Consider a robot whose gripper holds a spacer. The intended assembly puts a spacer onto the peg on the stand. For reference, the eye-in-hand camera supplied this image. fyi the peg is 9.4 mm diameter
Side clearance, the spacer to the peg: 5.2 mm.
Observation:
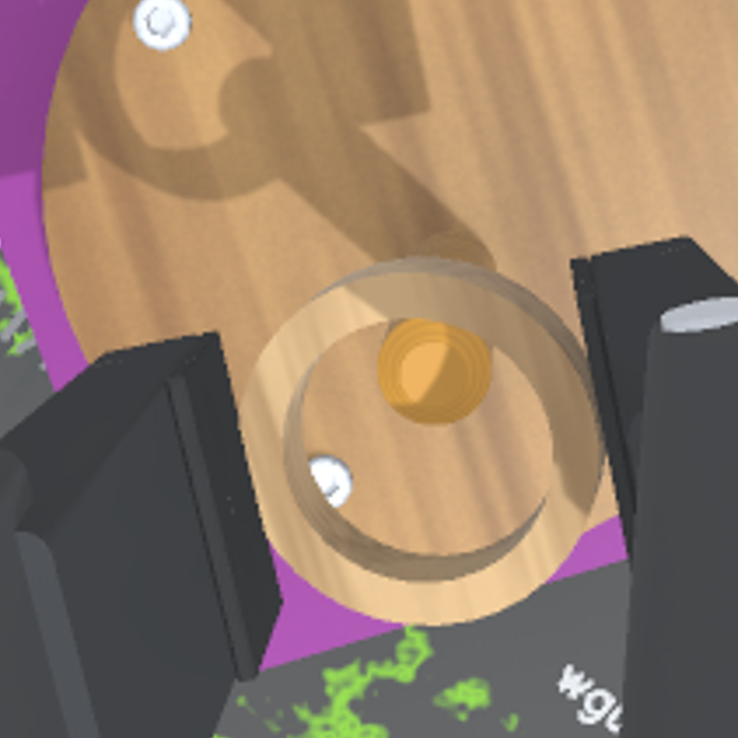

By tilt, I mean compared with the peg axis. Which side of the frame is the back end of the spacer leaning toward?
Left
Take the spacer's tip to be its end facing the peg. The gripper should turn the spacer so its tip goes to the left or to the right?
So the tip goes to the left.
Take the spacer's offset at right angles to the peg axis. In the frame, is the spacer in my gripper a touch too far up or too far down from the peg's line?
down
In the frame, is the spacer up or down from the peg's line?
It's down from the line in the frame.
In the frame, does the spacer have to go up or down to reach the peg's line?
It has to go up in the frame.
